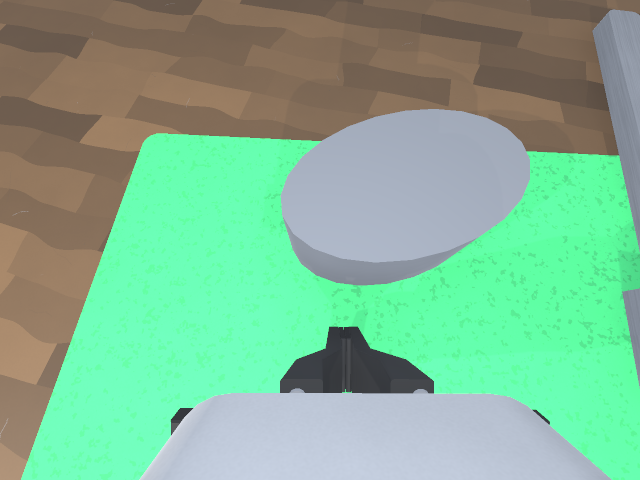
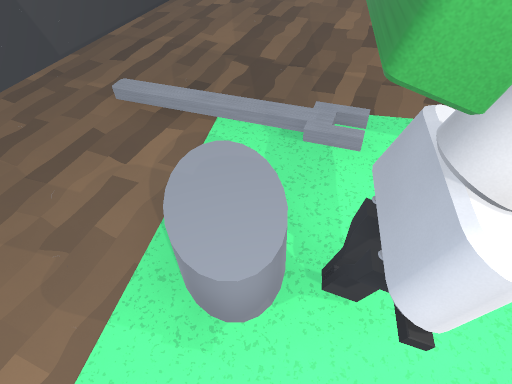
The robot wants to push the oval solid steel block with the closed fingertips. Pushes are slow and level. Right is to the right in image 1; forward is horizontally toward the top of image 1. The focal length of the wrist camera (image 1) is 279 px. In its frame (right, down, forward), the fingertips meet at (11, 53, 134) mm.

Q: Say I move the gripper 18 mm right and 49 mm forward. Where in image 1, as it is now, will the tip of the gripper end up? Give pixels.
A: (373, 253)

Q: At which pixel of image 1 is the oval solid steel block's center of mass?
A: (395, 201)

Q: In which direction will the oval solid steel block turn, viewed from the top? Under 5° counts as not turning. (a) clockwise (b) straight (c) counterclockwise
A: b

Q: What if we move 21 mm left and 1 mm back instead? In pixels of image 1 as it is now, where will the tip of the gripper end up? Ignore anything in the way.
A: (299, 353)
